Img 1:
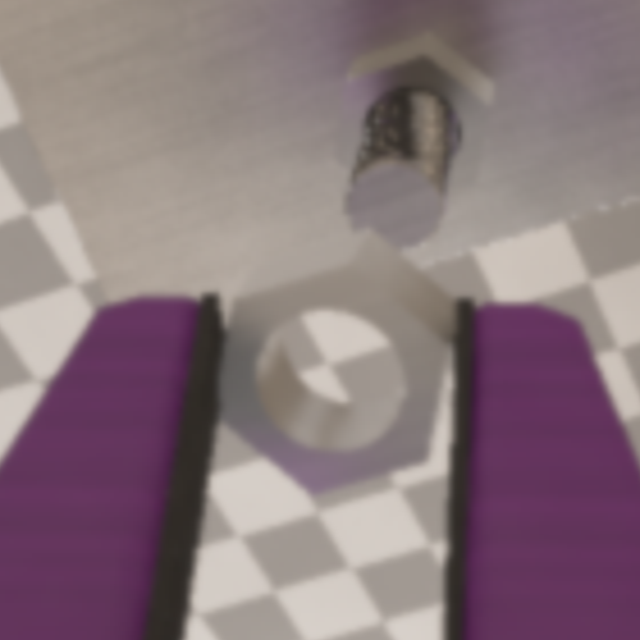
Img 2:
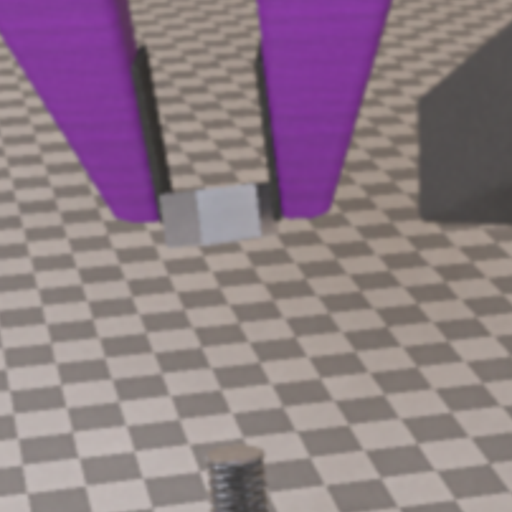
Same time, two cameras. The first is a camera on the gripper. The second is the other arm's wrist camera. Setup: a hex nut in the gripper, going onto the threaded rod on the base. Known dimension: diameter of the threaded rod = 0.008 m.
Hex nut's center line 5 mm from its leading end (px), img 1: x=336, y=369
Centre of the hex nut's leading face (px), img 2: x=223, y=241
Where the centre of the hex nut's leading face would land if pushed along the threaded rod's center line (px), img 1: x=393, y=175
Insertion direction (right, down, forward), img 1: [0.05, -0.32, 0.95]
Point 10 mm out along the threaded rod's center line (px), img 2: x=229, y=378
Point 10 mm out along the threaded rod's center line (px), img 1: x=381, y=261
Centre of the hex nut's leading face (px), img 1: x=352, y=338
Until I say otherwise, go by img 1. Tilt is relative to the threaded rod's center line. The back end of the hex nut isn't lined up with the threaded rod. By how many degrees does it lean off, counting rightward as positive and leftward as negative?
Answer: -5°
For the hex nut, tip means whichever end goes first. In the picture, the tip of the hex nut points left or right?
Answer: right
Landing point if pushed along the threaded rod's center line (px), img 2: x=238, y=447
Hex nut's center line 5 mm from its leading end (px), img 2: x=218, y=202
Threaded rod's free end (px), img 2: x=235, y=452
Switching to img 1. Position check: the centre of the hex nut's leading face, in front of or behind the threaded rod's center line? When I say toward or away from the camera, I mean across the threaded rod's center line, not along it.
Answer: In front
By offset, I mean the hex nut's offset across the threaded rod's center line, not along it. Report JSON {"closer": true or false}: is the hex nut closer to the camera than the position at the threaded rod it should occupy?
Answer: {"closer": true}
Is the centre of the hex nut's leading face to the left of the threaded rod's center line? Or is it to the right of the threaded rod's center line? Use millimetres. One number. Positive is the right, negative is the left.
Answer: -0.7
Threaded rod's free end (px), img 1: x=394, y=208
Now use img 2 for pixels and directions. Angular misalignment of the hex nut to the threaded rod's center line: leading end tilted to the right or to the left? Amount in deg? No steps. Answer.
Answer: Right, 3 degrees
